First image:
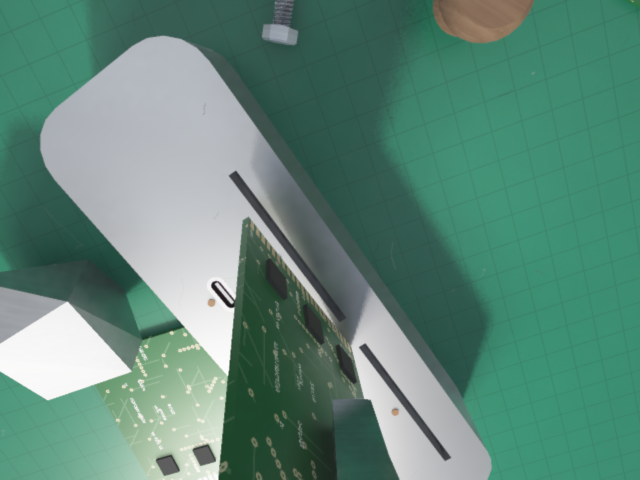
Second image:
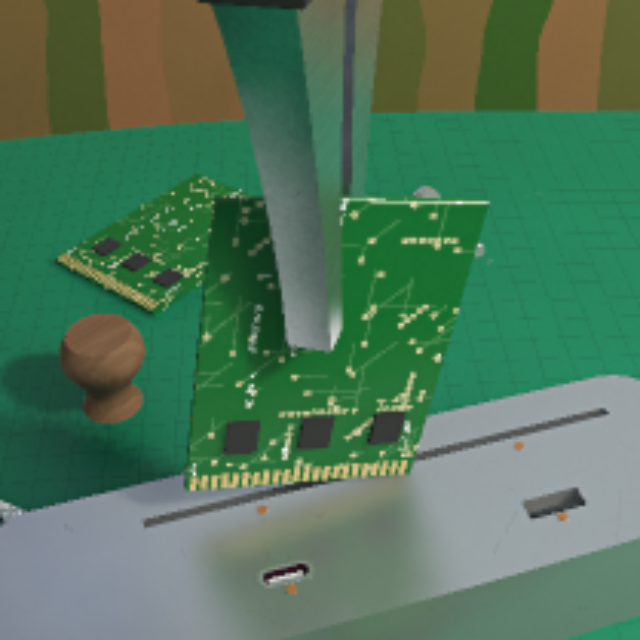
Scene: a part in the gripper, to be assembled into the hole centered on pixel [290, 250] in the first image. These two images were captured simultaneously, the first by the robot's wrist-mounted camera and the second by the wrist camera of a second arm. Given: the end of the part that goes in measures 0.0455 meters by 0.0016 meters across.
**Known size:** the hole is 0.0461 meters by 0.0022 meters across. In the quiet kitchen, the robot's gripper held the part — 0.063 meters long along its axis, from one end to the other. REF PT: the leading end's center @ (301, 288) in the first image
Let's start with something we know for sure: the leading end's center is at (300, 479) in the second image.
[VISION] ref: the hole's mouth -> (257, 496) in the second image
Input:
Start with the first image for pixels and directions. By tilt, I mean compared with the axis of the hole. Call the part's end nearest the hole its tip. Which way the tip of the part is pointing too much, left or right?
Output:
It points too much to the left.

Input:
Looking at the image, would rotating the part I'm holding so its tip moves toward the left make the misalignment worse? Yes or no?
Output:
Yes

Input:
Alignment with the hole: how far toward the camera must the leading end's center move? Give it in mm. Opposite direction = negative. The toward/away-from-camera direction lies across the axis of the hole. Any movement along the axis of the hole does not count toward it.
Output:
7.9

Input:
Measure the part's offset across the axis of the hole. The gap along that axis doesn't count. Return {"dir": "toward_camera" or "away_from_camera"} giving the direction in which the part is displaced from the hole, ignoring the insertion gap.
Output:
{"dir": "away_from_camera"}

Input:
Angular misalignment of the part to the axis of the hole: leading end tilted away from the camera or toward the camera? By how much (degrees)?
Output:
toward, 9°

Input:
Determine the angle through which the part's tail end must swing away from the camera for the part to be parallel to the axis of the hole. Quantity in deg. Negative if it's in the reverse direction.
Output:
-9

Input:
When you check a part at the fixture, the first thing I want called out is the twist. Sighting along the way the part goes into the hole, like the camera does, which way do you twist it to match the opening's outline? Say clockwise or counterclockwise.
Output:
counterclockwise

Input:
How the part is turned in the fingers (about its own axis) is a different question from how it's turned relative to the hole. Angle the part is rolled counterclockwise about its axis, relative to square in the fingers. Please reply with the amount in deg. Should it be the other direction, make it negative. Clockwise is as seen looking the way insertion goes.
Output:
31

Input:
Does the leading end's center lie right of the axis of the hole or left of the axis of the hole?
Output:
right

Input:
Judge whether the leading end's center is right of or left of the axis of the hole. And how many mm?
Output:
right, 3.5 mm

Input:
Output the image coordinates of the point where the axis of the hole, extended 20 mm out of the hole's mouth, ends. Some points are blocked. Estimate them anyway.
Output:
(286, 284)

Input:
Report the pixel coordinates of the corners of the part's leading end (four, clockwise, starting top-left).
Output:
(243, 221), (249, 217), (350, 345), (345, 348)

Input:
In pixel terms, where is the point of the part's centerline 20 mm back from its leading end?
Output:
(309, 344)

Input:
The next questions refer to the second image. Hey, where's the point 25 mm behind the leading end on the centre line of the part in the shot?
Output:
(319, 381)

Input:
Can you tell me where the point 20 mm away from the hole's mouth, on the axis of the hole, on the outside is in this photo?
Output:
(249, 423)

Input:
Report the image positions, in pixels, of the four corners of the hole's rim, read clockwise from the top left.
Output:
(142, 519), (365, 465), (369, 473), (144, 528)

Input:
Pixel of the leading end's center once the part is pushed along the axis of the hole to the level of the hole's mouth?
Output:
(300, 494)

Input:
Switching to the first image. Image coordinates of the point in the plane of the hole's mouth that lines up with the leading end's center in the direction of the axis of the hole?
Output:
(302, 281)

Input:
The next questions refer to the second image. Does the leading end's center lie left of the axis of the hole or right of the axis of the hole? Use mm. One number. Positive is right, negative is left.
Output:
8.6

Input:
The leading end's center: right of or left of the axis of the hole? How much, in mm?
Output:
right, 8.6 mm

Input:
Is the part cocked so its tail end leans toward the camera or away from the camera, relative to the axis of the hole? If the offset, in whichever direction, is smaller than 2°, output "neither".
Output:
neither

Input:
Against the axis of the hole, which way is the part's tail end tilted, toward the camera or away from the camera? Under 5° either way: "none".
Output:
none
